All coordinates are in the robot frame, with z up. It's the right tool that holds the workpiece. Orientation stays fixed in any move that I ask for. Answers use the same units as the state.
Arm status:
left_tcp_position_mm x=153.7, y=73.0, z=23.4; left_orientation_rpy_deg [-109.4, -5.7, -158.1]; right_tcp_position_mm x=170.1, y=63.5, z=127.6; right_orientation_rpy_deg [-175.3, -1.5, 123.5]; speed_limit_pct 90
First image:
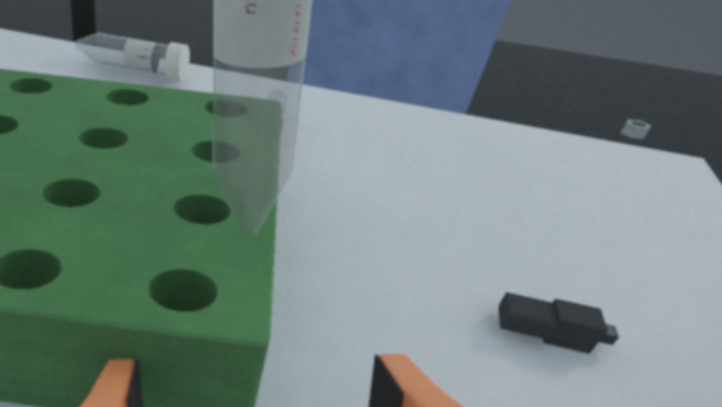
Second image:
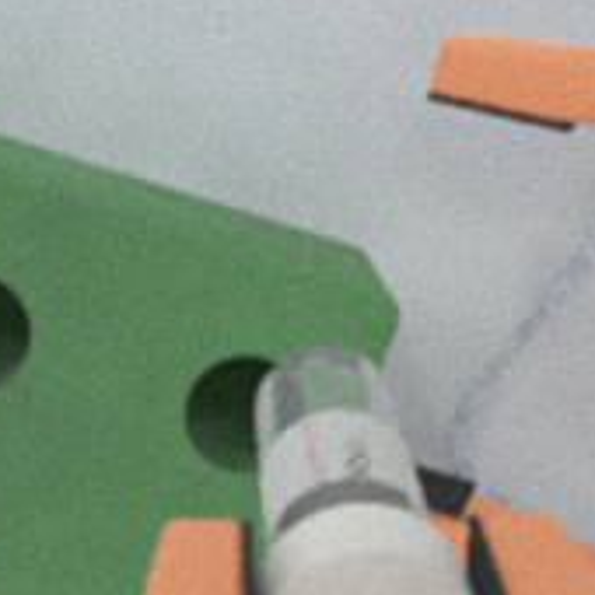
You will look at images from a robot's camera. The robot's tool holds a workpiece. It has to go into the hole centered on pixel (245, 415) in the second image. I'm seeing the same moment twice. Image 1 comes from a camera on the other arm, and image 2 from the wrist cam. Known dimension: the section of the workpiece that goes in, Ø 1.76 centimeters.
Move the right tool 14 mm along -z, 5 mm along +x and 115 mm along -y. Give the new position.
x=175.1, y=-51.5, z=113.6
